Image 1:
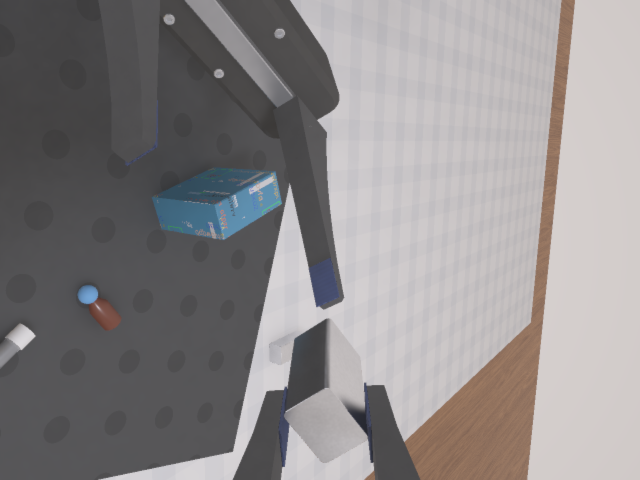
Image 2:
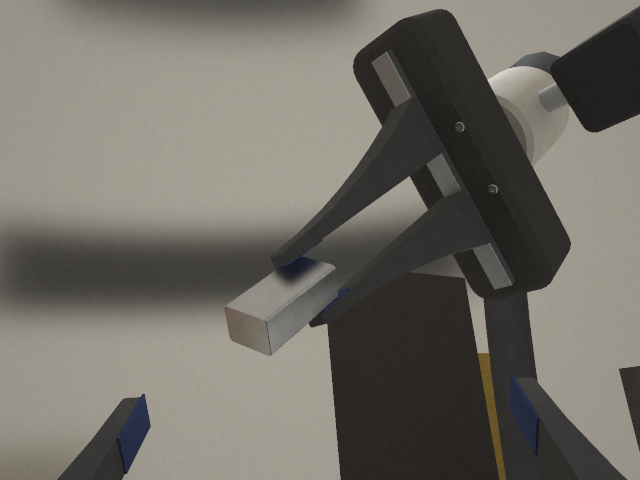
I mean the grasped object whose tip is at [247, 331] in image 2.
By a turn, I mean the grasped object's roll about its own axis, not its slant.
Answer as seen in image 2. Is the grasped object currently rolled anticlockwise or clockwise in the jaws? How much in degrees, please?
31.2° clockwise
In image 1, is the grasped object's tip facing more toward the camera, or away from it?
Away
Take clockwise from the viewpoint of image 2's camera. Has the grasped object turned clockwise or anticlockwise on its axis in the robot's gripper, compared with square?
Clockwise
